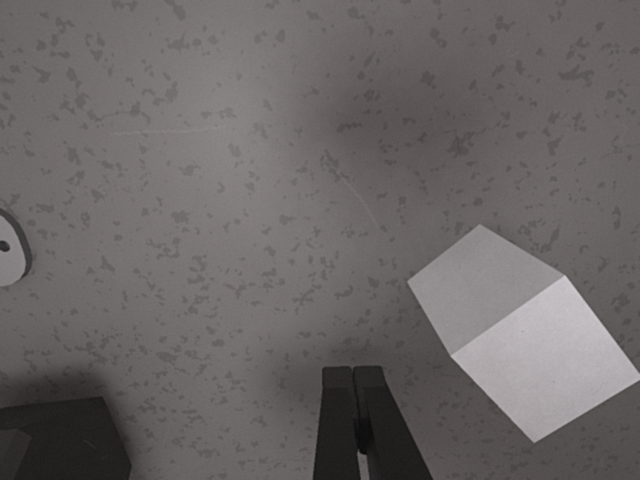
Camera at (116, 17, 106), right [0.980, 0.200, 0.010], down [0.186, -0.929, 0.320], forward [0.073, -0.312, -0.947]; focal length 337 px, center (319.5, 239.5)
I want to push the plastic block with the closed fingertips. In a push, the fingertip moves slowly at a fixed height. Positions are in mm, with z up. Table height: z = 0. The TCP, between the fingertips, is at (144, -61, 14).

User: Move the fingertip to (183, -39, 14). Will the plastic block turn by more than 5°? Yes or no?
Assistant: Yes

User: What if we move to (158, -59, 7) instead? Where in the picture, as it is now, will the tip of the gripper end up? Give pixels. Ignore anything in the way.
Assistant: (388, 370)
